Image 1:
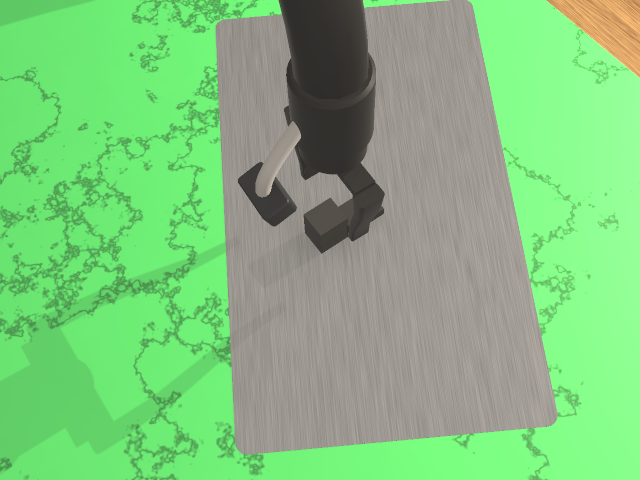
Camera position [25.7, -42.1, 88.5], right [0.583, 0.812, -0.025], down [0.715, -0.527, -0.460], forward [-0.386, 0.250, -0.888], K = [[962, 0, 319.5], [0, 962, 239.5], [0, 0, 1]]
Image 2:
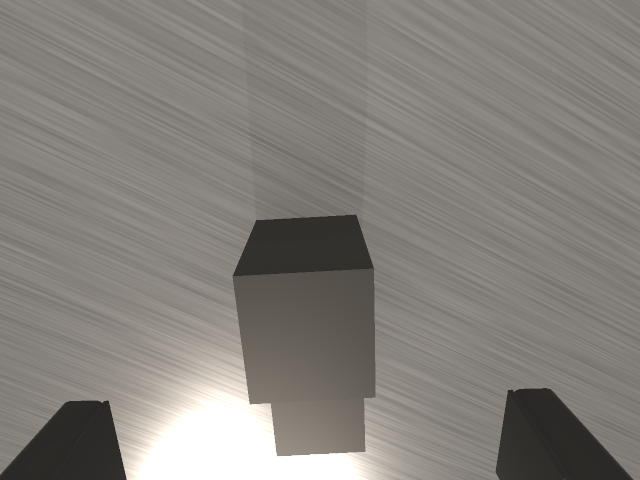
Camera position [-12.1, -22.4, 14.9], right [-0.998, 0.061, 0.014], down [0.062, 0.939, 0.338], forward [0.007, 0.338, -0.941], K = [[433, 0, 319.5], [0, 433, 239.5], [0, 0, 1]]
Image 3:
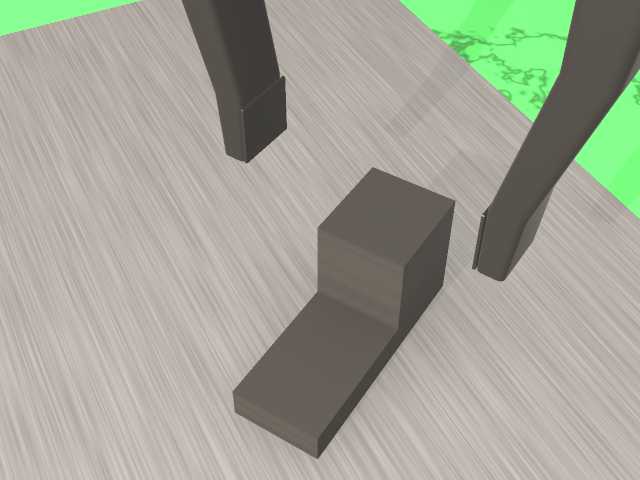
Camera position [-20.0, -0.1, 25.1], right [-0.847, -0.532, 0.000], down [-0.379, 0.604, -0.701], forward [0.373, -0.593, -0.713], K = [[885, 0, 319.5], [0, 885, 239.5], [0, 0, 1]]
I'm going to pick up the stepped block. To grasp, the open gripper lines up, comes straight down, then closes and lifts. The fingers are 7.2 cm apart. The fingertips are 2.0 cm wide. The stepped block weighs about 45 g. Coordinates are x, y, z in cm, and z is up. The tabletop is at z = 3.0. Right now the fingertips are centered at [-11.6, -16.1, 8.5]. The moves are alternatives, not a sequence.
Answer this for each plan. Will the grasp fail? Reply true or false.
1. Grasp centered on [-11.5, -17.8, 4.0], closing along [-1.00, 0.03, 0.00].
false
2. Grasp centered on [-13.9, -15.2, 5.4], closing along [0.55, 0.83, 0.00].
true
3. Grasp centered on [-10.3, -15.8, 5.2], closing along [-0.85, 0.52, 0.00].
true
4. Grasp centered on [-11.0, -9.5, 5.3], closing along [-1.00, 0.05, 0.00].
true
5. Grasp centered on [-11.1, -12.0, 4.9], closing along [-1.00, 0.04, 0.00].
true
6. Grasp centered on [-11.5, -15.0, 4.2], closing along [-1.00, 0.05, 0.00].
false
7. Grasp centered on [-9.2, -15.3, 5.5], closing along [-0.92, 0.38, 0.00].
true
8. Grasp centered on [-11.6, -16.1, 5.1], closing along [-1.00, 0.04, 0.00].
false
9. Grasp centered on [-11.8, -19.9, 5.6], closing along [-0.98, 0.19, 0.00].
true
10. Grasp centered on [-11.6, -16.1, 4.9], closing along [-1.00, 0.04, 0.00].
false
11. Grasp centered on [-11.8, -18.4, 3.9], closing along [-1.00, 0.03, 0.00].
false
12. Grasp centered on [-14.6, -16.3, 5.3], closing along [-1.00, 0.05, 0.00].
true
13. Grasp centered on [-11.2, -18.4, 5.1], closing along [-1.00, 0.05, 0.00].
false
